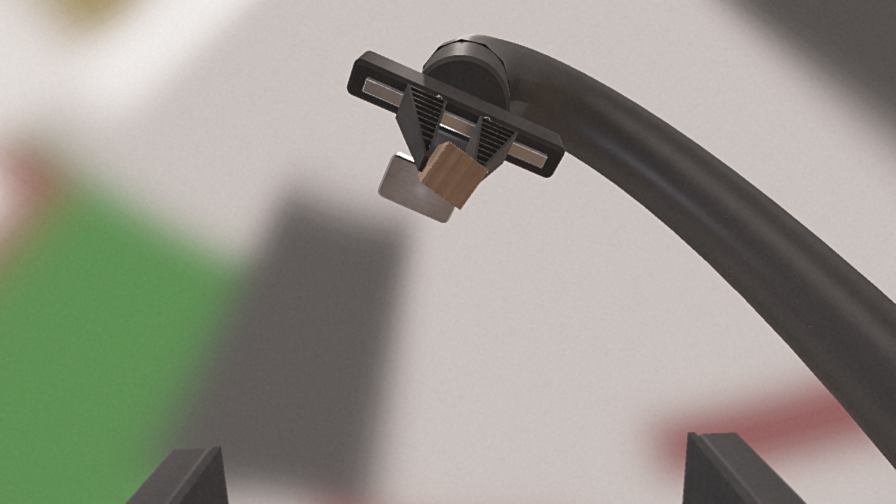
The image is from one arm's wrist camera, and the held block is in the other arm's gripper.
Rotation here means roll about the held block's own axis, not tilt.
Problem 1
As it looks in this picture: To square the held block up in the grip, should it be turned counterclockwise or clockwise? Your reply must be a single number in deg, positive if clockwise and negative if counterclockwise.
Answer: -13
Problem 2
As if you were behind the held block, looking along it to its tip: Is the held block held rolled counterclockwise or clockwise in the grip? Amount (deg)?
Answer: counterclockwise, 13 degrees
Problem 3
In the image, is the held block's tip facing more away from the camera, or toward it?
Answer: toward
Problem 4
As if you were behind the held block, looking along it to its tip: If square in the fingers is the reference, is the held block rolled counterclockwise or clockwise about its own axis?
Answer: counterclockwise
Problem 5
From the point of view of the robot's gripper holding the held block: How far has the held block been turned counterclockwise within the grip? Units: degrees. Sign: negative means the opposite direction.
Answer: 13
